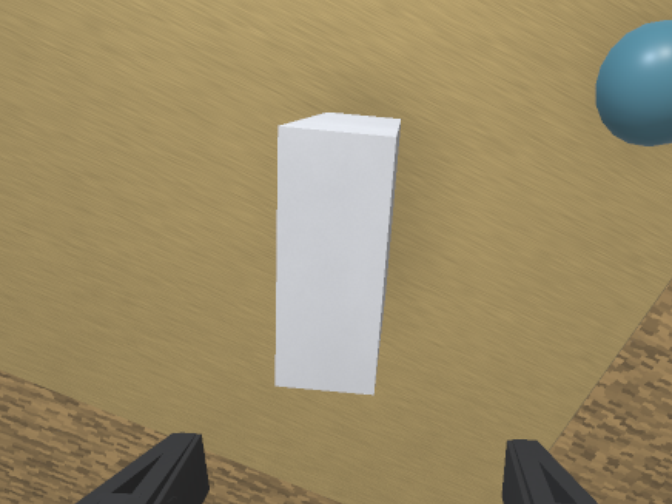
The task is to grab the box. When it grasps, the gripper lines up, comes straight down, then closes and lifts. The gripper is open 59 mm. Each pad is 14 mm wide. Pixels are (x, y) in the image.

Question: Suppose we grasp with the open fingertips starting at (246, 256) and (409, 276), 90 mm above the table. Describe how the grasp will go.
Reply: It's held firmly, and lifts cleanly.
